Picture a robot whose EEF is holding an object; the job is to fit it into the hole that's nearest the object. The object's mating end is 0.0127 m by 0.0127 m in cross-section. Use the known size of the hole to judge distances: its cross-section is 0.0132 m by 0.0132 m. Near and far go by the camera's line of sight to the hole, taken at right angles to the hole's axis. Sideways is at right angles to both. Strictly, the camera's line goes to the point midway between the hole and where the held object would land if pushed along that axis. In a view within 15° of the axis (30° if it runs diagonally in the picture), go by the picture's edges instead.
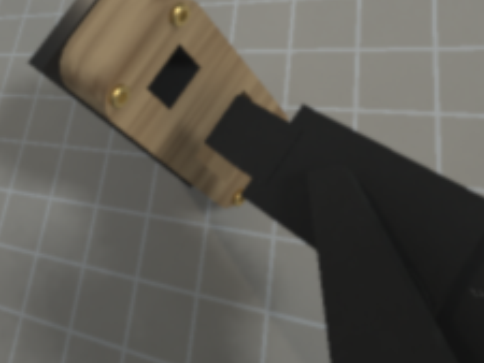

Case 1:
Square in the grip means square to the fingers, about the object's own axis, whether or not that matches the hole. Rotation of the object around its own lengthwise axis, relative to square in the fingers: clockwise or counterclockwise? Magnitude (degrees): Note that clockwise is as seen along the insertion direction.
0°
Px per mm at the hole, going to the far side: 2.4

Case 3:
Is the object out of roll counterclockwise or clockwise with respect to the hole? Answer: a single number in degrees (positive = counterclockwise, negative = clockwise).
2
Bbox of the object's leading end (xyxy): [203, 94, 261, 161]
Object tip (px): (233, 128)
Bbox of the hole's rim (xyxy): [145, 43, 201, 110]
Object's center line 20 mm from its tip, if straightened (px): (319, 182)

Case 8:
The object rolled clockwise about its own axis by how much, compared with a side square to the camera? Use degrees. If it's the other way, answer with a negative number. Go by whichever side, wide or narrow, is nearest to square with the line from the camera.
5
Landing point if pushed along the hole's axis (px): (167, 87)
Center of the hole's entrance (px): (174, 77)

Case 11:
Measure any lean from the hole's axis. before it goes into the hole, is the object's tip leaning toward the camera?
no

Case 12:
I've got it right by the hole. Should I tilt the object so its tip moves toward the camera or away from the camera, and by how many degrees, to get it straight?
Tip toward the camera, 5°
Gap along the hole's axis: 19.2 mm

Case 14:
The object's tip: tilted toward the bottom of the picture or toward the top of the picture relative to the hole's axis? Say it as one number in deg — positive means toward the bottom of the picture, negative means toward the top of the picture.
0
